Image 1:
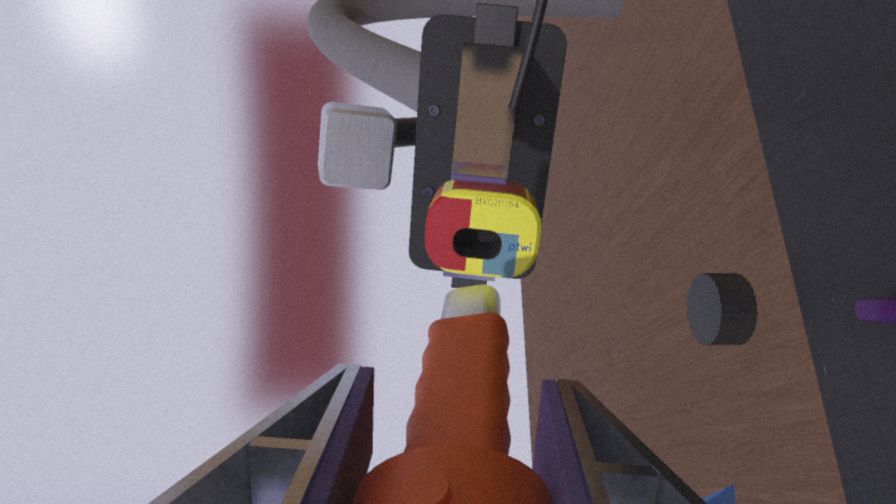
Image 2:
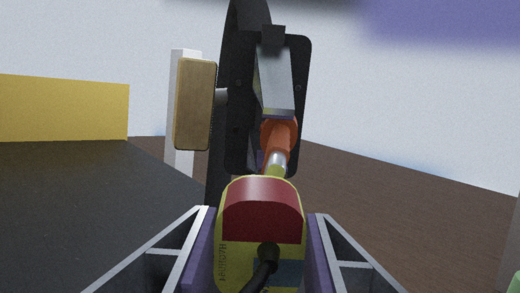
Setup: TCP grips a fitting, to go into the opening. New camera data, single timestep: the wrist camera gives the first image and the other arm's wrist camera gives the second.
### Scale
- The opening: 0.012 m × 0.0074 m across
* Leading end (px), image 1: [472, 300]
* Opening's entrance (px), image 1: [477, 243]
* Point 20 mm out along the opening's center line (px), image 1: [474, 271]
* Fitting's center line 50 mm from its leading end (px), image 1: [453, 482]
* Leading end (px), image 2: [273, 177]
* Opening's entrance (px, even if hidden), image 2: [267, 217]
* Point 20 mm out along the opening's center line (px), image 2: [266, 187]
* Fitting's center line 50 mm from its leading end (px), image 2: [278, 138]
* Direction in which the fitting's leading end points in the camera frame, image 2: [-0.08, 0.30, -0.95]
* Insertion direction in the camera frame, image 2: [0.00, 0.30, -0.95]
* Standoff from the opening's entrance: 29.3 mm
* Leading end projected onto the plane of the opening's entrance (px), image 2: [277, 218]
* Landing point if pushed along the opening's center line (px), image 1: [476, 254]
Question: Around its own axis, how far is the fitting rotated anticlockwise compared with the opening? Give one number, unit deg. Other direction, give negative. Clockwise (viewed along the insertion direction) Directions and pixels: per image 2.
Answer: 16
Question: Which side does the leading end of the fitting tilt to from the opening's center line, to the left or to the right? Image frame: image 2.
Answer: Left
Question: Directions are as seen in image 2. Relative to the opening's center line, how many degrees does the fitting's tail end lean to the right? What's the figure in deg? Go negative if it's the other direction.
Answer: 5
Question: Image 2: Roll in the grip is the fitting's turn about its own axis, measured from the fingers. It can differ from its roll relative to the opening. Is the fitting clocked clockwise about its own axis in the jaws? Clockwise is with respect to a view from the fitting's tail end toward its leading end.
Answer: No
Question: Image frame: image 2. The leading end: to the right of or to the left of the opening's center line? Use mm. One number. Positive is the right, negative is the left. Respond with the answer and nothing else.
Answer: 2.9
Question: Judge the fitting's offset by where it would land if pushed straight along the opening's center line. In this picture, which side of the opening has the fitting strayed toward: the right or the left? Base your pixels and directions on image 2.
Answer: It has strayed toward the right.
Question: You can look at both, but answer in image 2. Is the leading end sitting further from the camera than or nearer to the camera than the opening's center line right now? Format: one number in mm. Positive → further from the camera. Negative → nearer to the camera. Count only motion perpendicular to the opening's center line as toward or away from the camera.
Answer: 0.5
